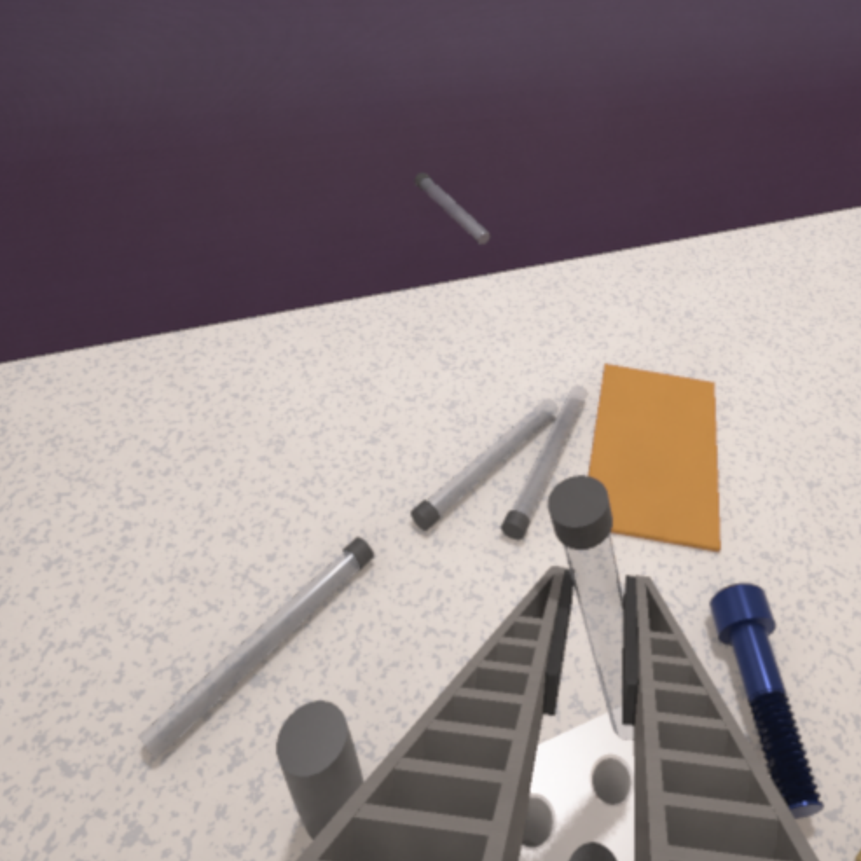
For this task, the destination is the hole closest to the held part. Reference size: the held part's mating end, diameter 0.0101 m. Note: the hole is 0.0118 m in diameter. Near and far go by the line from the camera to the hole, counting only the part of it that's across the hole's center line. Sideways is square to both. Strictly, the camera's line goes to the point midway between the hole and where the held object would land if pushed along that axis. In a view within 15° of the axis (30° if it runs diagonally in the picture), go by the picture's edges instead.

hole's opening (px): [611, 779]
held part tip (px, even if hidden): [629, 721]
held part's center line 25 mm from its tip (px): [619, 677]
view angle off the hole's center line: 19 degrees
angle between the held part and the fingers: 58 degrees
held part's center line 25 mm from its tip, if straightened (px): [644, 682]
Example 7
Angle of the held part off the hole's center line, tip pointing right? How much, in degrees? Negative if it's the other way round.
14
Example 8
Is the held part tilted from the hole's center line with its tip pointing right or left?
right
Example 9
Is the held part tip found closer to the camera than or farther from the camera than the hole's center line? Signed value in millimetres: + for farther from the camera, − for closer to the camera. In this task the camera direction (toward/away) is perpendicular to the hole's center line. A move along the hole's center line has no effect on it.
4
